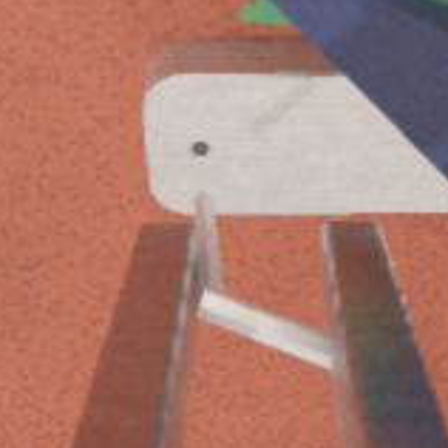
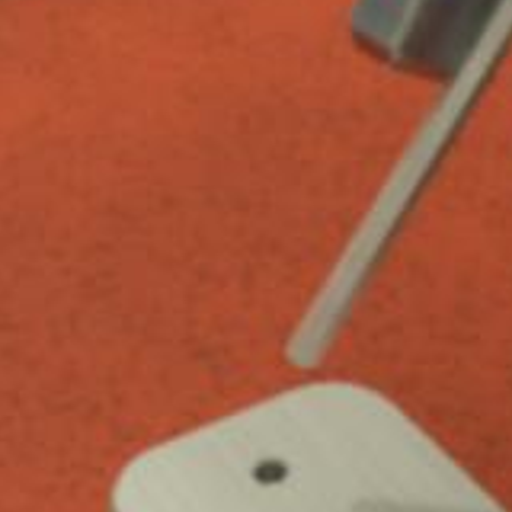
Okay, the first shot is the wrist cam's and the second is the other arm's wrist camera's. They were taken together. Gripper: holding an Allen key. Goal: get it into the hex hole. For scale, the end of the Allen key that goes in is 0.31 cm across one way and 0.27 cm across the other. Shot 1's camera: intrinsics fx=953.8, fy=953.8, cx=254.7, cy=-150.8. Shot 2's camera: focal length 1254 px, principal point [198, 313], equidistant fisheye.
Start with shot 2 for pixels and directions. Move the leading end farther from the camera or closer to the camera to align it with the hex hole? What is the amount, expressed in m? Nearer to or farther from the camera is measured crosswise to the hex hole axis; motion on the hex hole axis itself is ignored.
closer, 0.0004 m
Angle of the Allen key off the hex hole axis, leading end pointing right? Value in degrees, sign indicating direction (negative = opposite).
-31
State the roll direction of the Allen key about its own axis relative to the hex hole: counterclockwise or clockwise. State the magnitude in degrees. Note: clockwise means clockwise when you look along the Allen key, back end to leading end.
Unclear from this view: probably between 30 degrees clockwise and 3 degrees counterclockwise. I'd look again from closer, or from another side.
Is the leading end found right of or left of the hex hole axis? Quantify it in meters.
right, 0.0029 m
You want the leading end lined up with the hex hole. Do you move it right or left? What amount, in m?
left, 0.0029 m
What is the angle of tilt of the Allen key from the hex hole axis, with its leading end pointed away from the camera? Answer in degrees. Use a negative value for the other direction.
-14
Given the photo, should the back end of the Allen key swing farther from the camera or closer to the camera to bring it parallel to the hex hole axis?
closer
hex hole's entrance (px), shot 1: [201, 150]
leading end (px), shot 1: [204, 200]
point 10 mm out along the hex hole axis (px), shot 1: [198, 198]
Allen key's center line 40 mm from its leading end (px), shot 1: [212, 294]
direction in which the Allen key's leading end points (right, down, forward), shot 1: [-0.07, 0.11, 0.99]
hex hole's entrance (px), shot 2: [269, 470]
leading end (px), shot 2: [299, 360]
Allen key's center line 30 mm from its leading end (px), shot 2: [479, 64]
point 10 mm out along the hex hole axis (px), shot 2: [266, 389]
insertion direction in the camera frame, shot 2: [0.06, 0.80, 0.60]
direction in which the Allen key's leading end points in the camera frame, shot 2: [-0.46, 0.81, 0.36]
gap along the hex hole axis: 0.0129 m
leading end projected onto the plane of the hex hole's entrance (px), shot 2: [300, 466]
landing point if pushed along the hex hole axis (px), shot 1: [207, 137]
